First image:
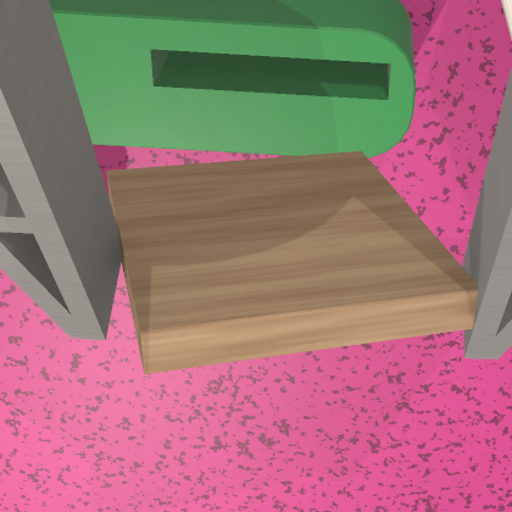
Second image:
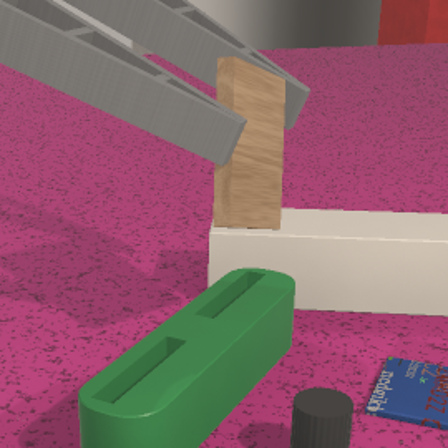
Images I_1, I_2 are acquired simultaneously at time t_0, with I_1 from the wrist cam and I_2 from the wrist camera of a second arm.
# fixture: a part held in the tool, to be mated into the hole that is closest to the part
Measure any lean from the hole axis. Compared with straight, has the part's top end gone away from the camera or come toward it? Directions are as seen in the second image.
Away
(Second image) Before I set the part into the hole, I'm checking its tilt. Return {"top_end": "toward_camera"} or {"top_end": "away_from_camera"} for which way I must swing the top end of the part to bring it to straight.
{"top_end": "toward_camera"}
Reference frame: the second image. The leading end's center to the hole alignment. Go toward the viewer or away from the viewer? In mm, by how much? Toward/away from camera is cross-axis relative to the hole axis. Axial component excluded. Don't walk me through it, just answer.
away, 6 mm
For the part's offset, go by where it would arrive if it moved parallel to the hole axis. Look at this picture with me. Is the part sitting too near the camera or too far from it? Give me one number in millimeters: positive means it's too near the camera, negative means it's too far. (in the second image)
+6 mm
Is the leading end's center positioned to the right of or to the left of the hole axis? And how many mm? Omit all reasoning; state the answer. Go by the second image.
right, 5 mm
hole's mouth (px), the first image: (271, 75)
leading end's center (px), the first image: (239, 176)
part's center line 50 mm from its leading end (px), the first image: (311, 314)
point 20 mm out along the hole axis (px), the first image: (261, 121)
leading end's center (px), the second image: (248, 228)
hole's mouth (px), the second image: (231, 293)
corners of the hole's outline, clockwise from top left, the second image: (194, 314), (247, 270), (266, 274), (213, 318)
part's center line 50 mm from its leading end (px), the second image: (253, 82)
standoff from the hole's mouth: 28 mm
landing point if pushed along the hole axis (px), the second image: (245, 299)
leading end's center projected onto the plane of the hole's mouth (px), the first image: (255, 107)
